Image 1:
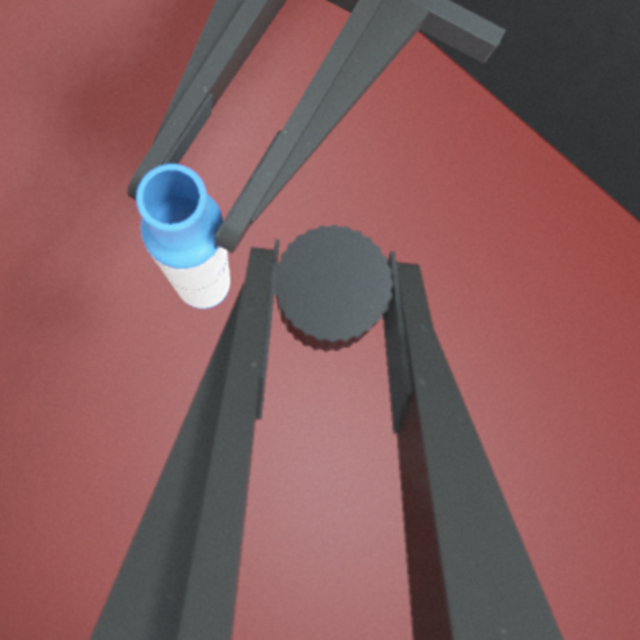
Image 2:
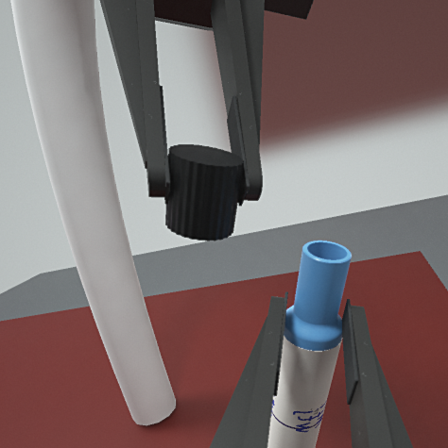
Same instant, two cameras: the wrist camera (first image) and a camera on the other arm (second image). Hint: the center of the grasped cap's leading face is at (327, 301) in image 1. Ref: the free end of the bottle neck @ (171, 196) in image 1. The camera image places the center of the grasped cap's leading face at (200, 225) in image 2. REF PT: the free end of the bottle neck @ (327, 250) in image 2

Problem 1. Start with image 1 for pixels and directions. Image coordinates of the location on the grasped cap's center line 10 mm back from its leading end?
(330, 291)

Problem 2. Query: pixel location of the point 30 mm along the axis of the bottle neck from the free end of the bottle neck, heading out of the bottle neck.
(149, 139)

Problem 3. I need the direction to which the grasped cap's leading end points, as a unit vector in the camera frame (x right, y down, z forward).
[0.03, 0.26, 0.96]

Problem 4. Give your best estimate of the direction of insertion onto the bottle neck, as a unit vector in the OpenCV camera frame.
[-0.06, 0.23, 0.97]

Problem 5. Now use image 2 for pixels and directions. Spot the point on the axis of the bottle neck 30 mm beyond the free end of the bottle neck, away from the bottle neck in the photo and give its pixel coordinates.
(350, 131)

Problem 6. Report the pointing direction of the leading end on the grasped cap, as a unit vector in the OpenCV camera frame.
[-0.20, 0.84, 0.50]

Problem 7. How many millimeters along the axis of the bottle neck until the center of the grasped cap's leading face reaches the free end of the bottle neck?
0.9 mm

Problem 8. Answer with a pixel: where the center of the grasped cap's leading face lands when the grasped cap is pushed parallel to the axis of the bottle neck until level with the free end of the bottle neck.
(200, 229)

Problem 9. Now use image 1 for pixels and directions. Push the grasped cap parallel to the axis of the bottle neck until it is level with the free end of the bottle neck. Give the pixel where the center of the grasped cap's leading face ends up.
(326, 301)

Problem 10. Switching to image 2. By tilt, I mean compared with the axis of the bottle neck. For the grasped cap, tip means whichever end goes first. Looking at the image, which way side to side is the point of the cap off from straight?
Left

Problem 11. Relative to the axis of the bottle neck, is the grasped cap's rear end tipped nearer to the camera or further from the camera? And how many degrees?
0°

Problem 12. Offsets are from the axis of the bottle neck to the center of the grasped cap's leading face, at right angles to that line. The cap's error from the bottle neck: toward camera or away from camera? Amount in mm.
Away from camera, 5.9 mm.

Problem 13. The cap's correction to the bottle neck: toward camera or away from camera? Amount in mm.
Toward camera, 5.9 mm.

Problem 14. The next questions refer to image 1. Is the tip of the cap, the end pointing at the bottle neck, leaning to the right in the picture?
Yes

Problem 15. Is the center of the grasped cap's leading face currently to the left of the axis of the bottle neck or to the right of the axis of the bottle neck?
right

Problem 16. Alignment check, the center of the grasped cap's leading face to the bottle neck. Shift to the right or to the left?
left
